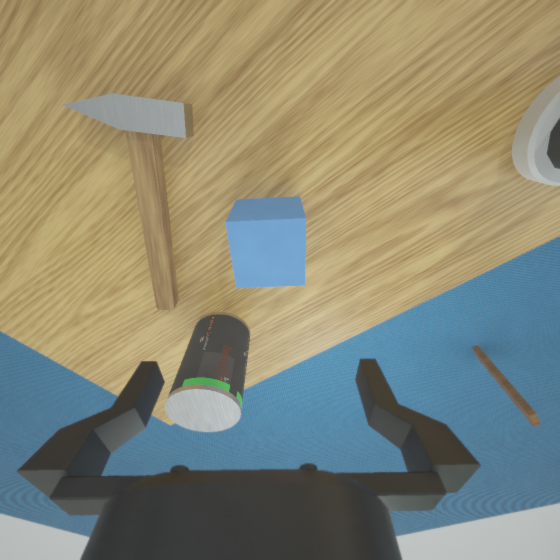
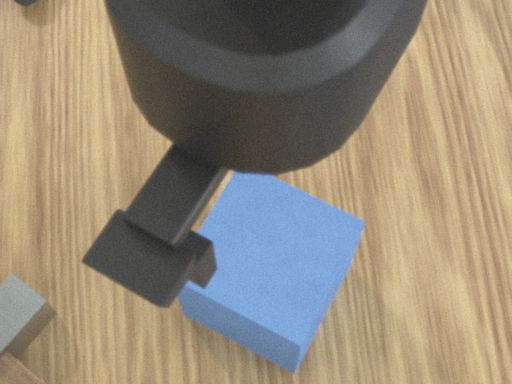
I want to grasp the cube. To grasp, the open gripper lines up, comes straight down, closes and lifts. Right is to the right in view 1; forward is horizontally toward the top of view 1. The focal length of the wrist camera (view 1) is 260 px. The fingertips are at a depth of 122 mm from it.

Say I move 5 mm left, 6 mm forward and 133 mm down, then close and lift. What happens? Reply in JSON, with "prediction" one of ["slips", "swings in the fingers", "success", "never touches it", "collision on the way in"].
{"prediction": "success"}

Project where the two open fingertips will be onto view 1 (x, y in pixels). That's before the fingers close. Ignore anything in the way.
(210, 241) and (314, 240)

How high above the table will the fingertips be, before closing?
44 mm

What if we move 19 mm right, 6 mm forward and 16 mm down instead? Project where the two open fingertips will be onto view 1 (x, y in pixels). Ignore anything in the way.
(207, 337) and (388, 334)

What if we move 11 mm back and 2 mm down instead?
(167, 383) and (352, 381)
